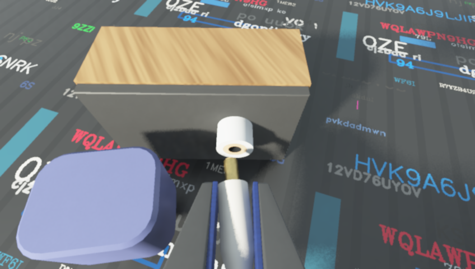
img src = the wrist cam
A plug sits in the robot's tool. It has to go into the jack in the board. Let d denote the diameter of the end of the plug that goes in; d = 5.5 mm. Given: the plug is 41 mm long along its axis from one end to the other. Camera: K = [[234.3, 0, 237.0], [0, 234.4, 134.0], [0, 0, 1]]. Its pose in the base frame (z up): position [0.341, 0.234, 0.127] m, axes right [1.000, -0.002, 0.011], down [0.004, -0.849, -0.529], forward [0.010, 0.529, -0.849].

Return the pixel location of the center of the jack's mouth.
(234, 149)
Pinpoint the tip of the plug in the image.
(230, 159)
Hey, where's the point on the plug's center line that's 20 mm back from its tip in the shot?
(234, 209)
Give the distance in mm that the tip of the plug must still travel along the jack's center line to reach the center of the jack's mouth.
7.3 mm
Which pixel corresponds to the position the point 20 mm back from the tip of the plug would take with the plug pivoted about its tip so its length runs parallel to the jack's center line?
(229, 209)
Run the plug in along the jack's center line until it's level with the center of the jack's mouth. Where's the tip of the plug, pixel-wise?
(230, 143)
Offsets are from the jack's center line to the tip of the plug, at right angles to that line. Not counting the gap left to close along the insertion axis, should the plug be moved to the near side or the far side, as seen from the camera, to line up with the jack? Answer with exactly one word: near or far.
far
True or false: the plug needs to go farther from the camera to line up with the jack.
True
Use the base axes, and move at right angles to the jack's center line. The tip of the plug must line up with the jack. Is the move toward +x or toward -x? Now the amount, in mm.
+x, 1.7 mm
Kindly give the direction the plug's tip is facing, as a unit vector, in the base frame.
[-0.09, 1.00, -0.01]
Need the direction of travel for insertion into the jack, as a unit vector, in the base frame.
[0.01, 1.00, 0.00]
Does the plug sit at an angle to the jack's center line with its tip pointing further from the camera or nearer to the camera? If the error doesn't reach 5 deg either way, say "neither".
neither
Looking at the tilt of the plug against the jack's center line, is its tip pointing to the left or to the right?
Left
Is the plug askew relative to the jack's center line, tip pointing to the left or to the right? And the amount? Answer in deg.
Left, 5 deg
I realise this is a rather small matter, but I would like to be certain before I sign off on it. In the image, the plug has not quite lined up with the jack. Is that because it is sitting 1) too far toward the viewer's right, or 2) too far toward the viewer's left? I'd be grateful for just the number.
2
